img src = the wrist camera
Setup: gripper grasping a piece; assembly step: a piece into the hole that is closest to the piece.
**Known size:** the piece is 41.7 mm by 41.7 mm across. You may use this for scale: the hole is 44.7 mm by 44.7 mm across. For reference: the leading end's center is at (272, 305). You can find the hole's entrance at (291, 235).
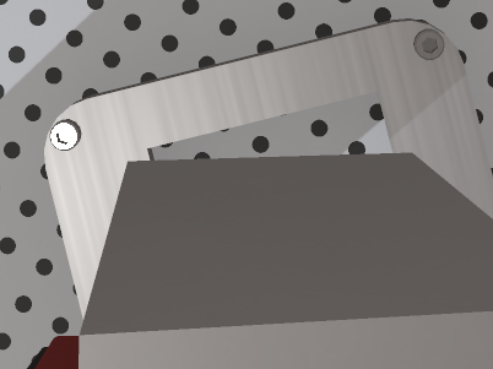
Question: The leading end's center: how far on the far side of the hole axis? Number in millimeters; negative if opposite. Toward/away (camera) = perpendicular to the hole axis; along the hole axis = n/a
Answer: -4.7
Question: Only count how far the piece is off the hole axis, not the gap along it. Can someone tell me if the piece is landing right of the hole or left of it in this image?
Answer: It's landing left of it.
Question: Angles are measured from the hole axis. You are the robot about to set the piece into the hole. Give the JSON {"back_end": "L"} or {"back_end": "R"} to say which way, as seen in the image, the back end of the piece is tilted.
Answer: {"back_end": "R"}
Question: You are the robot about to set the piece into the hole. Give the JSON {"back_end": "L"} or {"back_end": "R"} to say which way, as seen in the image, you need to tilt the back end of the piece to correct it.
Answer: {"back_end": "L"}
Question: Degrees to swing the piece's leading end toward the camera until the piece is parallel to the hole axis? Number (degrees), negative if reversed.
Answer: 6
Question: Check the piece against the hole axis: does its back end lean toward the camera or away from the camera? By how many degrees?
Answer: 6° toward
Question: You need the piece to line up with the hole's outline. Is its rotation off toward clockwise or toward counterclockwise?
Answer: It's off toward clockwise.
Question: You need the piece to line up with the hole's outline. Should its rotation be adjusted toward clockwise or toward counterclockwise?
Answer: It should be adjusted toward counterclockwise.
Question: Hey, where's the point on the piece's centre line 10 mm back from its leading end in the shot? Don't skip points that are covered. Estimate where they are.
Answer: (280, 335)
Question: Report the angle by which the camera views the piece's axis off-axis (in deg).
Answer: 22
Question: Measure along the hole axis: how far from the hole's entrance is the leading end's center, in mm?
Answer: 37.0 mm
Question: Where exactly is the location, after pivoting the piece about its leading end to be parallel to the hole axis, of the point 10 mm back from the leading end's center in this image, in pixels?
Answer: (268, 341)
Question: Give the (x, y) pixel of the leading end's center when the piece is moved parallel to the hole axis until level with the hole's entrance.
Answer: (284, 209)
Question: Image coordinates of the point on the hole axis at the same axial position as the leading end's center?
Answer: (281, 339)
